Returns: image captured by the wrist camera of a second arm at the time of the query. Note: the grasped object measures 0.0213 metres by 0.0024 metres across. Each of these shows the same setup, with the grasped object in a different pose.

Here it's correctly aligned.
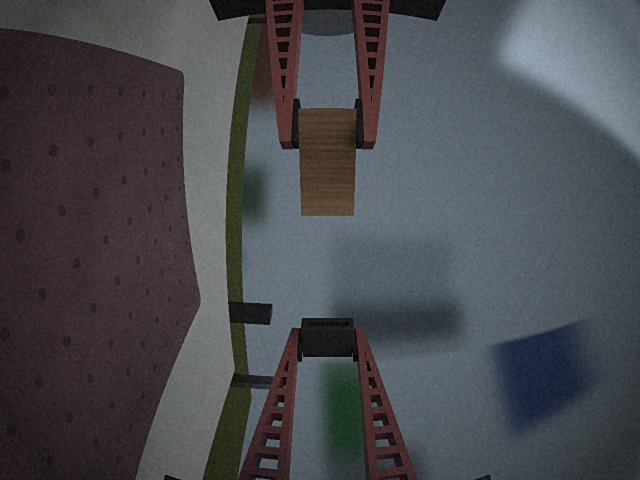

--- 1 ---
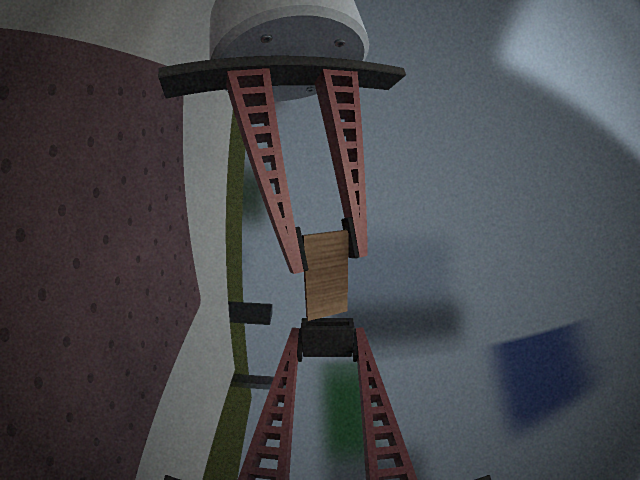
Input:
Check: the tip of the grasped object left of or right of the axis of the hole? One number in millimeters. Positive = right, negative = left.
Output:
-0.1
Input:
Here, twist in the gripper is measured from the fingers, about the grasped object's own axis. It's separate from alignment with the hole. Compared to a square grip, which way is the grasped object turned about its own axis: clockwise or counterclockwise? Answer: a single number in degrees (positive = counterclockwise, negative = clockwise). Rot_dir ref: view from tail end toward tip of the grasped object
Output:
0.5
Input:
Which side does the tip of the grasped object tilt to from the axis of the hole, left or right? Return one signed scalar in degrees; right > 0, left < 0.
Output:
0.8
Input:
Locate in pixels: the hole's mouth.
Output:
(327, 323)
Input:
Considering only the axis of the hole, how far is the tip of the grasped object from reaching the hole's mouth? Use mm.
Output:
7.5 mm
